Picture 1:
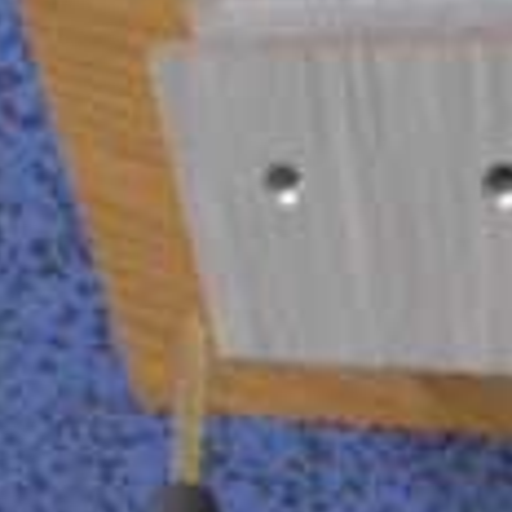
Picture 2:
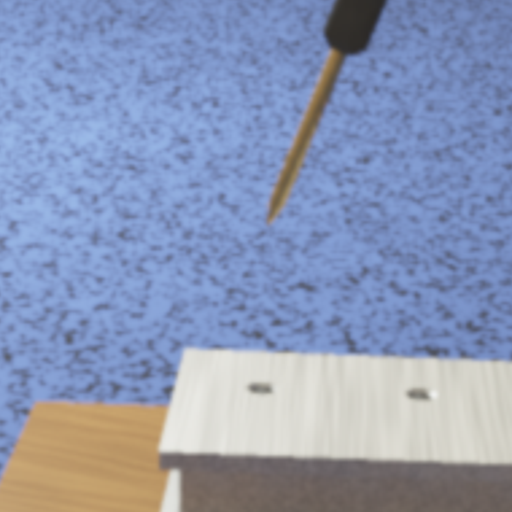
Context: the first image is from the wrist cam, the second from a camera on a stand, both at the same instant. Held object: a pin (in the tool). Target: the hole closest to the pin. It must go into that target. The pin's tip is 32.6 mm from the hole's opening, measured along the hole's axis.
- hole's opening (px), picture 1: (283, 182)
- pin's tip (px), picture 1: (195, 312)
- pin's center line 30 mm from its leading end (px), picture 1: (185, 463)
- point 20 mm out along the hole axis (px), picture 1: (231, 269)
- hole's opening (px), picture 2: (262, 388)
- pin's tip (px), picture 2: (267, 225)
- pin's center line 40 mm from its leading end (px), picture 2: (348, 31)
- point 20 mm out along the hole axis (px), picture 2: (263, 292)
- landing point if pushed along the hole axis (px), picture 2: (264, 383)
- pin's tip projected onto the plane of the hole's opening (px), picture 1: (282, 167)

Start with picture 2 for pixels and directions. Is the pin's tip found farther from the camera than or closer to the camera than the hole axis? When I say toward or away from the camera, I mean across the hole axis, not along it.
farther

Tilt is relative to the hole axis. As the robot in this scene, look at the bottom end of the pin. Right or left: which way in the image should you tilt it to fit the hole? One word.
right
